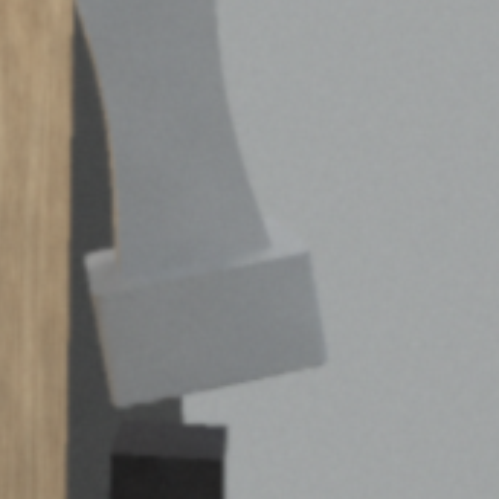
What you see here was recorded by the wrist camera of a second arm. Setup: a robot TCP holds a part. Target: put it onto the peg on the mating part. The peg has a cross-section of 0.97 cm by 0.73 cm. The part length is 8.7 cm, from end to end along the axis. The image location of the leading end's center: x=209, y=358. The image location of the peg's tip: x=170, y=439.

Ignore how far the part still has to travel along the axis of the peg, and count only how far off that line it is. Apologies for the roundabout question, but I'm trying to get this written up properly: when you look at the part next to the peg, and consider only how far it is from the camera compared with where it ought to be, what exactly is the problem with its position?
It's too far from the camera

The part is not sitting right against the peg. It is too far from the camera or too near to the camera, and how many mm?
Too far from the camera, by 2 mm.

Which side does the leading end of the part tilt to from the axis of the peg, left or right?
Right

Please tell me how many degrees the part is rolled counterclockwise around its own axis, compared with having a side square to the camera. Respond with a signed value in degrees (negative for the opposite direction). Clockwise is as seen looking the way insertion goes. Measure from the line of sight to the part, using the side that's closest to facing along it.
5

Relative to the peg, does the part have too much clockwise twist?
No.

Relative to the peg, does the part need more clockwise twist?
Yes.
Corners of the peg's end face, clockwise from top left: x=121, y=419, x=227, y=425, x=223, y=459, x=109, y=453
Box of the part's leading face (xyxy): [103, 313, 332, 411]

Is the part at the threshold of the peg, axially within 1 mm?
No
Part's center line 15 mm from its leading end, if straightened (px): x=213, y=192
